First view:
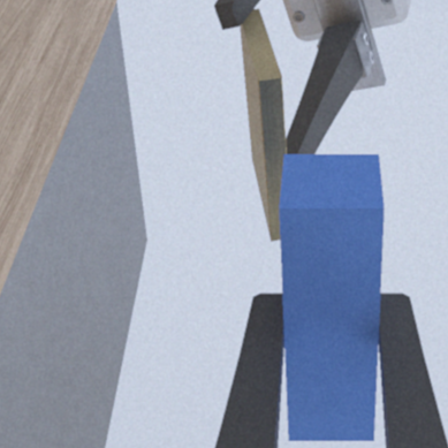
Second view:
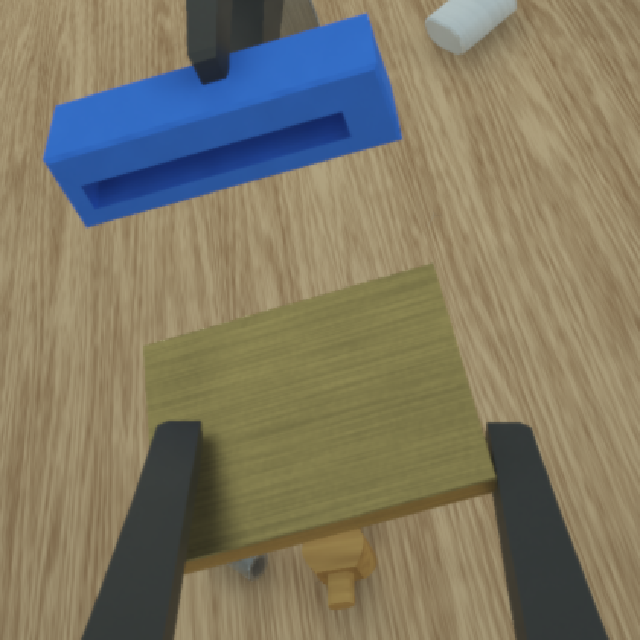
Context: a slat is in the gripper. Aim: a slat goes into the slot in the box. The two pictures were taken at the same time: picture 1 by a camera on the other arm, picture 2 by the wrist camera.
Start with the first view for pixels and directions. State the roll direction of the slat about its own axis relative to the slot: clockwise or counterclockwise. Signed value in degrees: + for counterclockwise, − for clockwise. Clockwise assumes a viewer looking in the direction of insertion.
-1
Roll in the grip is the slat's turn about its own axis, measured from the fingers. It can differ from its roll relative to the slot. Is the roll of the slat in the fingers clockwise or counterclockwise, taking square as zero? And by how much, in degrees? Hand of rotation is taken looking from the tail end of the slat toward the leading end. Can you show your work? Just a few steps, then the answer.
Across its leading end, its midline runs from (264, 166) to (287, 163)
Square in the fingers, that would run from (265, 168) to (287, 161)
So it's rolled about 13° counterclockwise
Answer: counterclockwise, 13 degrees
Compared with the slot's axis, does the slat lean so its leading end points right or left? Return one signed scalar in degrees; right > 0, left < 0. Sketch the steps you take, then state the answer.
Leading end at (276, 165)
30 mm back along its center line: (258, 98)
If it were straight, that would be at (282, 101)
The difference has a component of 24.6 px left
At about 3.59 px/mm, that's 24.6 / 3.59 = 6.9 mm
Its tail end leans asin(6.9 / 30) = 13° that way, so its leading end points right
Answer: 13
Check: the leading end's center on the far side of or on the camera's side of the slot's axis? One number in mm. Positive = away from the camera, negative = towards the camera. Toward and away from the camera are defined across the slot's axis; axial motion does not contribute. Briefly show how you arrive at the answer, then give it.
The first view: leading end at (276, 165), slot at (323, 281)
The second view: leading end at (290, 311), slot at (215, 161)
Let g be the gap along the axis, d the offset away from the first view's camera, and s the offset to the right in the first view
s ≈ -12.3 mm
In the first view it looks 27.2 mm out along the axis: 0.7 g - 0.71 d - 0.04 s = 27.2
In the second view it looks 24.7 mm out along the axis: 0.65 g + 0.33 d - 0.69 s = 24.7
Solving: g = 29.3 mm, d = -8.7 mm
Answer: -8.7
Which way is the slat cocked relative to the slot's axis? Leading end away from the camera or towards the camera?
away
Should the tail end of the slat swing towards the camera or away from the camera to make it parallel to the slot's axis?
away
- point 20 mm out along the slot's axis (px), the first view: (324, 220)
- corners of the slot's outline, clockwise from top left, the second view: (80, 186), (342, 111), (351, 136), (95, 209)
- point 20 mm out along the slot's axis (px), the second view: (213, 238)
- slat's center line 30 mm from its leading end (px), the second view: (322, 491)
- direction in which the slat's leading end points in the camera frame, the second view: [-0.17, -0.75, 0.64]
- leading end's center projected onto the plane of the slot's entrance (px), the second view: (283, 193)
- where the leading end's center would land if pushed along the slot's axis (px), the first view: (267, 248)
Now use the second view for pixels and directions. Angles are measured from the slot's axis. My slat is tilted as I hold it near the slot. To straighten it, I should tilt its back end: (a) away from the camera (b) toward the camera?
b
